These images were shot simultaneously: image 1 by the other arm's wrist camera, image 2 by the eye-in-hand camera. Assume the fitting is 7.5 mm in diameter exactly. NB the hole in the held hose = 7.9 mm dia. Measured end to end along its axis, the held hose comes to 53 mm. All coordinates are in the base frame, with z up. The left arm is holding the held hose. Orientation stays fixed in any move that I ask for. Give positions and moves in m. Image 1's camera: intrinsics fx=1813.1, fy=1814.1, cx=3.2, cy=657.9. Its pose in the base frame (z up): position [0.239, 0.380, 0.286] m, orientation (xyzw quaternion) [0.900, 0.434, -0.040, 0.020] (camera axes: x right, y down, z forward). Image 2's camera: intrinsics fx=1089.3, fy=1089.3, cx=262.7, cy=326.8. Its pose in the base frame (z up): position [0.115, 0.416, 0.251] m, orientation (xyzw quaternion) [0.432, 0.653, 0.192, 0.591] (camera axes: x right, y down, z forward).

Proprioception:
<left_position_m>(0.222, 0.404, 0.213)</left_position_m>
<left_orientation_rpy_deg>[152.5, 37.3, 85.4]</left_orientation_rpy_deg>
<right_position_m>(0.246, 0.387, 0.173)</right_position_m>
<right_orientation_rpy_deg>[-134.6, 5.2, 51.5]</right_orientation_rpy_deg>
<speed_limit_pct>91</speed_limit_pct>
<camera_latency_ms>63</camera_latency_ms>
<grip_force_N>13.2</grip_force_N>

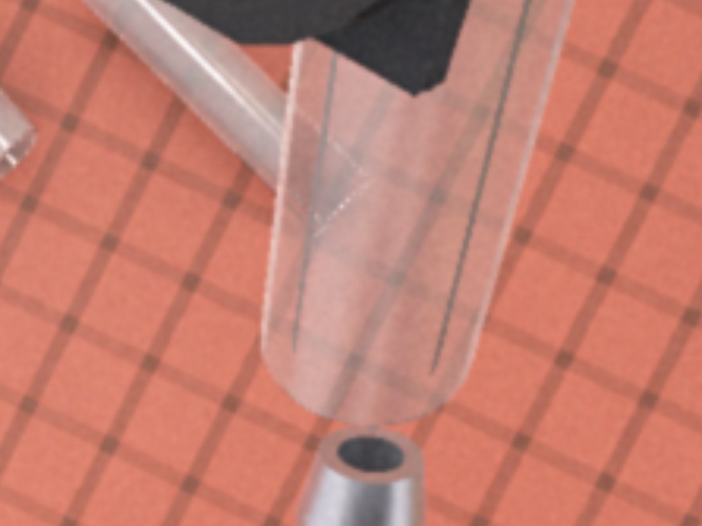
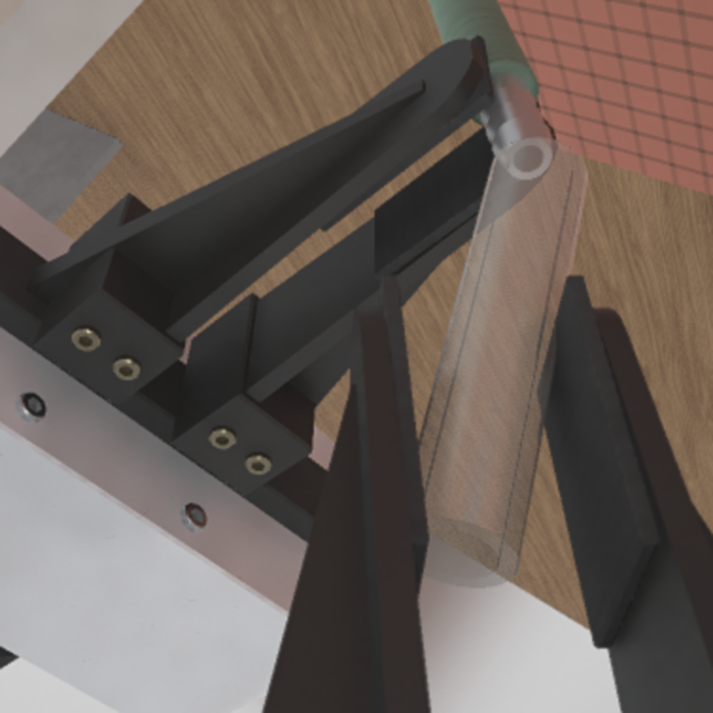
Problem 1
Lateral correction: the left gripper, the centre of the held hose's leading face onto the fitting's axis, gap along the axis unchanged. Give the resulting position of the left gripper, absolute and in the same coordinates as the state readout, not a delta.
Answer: (0.223, 0.404, 0.214)
